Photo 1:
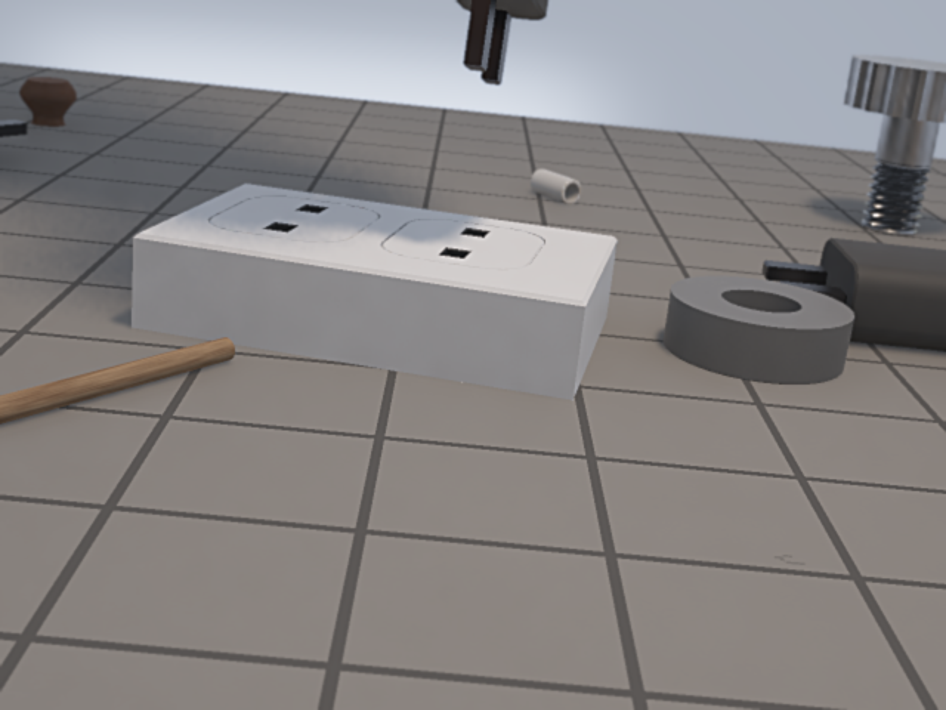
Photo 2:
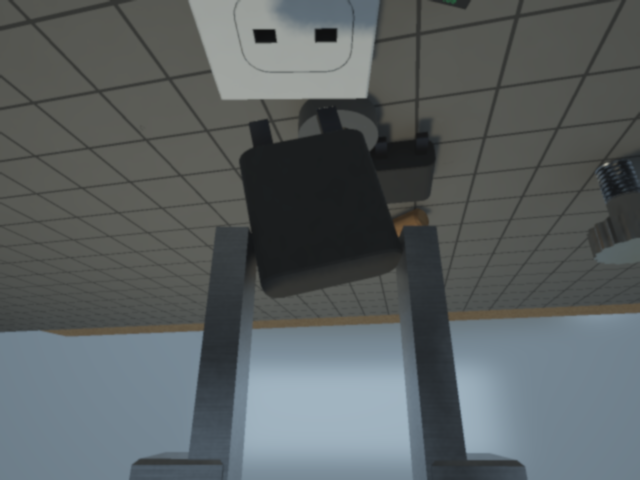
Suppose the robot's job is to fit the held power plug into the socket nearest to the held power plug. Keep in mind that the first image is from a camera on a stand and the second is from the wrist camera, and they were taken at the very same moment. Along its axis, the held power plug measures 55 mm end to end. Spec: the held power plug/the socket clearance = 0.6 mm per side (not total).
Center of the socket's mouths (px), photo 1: [465, 242]
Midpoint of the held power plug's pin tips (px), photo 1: [482, 76]
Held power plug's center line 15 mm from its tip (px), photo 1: [492, 7]
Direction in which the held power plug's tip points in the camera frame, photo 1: [-0.15, 0.98, 0.09]
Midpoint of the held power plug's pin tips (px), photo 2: [292, 117]
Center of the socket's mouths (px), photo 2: [295, 35]
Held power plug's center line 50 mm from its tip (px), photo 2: [328, 257]
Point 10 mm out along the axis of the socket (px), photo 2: [294, 55]
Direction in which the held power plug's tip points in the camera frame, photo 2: [-0.22, -0.89, 0.39]
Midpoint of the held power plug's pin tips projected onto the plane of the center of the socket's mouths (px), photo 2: [295, 36]
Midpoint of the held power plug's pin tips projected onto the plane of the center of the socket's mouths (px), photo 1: [465, 242]
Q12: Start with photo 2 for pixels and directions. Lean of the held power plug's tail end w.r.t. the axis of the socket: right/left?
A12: Right
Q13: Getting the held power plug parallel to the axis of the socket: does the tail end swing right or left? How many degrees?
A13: Left, 13 degrees
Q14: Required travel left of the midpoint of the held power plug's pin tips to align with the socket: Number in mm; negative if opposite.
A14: 0
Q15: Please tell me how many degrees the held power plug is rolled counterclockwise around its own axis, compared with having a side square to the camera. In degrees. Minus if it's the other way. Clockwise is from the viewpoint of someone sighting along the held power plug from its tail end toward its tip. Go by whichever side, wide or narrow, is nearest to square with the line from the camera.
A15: -5
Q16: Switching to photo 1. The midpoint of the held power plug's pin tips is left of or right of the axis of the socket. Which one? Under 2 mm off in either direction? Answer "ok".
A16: ok
